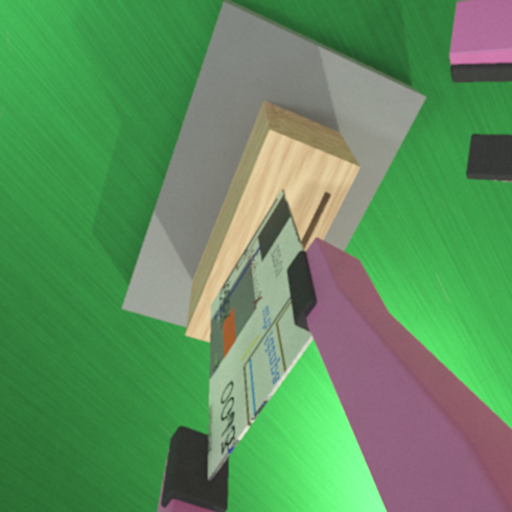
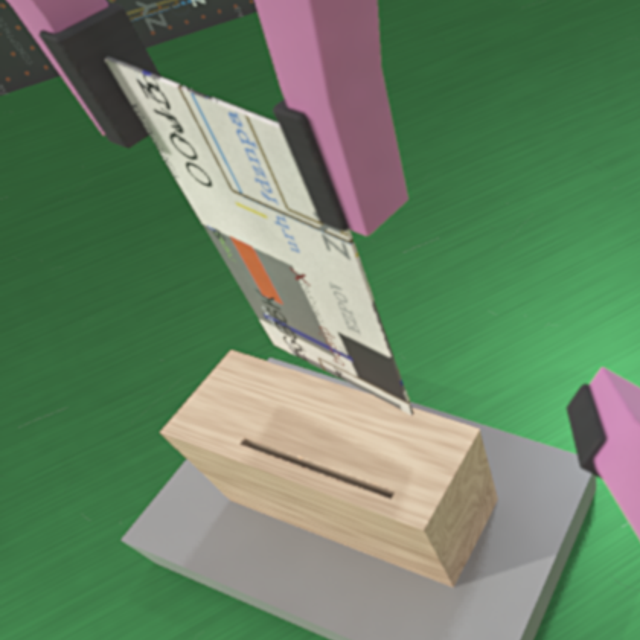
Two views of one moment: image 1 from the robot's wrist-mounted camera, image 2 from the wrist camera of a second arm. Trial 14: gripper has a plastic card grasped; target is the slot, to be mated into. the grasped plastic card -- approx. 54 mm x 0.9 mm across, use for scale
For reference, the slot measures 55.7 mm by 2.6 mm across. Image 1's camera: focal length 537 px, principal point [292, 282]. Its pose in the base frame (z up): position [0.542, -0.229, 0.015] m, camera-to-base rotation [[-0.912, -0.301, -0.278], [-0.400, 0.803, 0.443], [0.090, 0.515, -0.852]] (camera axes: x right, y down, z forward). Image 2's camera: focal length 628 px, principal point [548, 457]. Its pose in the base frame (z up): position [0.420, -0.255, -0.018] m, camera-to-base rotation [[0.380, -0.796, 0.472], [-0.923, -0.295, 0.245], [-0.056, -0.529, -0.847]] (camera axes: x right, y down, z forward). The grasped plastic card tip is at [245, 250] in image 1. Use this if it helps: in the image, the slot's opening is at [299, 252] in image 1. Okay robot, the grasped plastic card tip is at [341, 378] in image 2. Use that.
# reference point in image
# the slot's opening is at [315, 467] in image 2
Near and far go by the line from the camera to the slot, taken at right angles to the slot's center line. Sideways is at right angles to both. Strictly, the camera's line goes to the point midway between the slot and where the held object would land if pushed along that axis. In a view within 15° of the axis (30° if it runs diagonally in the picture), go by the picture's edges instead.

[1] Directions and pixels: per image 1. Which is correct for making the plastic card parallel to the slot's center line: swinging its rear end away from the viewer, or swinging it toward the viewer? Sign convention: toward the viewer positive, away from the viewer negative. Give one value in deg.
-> -2
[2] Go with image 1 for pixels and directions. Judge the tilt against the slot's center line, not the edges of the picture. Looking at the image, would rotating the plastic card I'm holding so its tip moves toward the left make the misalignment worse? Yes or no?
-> Yes
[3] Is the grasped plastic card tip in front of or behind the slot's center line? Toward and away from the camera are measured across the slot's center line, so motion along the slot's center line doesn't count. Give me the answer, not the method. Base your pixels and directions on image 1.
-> In front
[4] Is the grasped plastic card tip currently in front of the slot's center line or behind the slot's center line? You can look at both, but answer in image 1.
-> In front
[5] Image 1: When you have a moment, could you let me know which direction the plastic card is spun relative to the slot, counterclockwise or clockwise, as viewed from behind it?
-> Clockwise
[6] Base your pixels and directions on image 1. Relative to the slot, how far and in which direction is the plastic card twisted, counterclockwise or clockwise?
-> It's twisted 8° clockwise.
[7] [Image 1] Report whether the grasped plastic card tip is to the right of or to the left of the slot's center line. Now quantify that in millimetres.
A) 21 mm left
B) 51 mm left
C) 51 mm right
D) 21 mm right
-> A
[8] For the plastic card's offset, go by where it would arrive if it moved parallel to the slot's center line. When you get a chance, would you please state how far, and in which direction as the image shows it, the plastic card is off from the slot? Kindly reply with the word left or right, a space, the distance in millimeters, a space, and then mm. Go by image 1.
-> left 21 mm
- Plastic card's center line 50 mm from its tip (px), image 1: [253, 322]
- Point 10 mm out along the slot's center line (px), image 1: [301, 264]
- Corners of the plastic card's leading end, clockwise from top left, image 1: [279, 192], [281, 193], [214, 303], [212, 302]
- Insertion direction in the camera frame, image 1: [-0.09, -0.51, 0.85]
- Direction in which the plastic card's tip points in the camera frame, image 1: [-0.12, -0.48, 0.87]
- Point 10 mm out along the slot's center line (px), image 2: [302, 449]
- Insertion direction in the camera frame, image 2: [0.06, 0.53, 0.85]
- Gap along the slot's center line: 16 mm
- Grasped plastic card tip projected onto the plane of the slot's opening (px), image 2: [357, 408]
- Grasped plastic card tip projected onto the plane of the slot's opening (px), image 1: [245, 231]
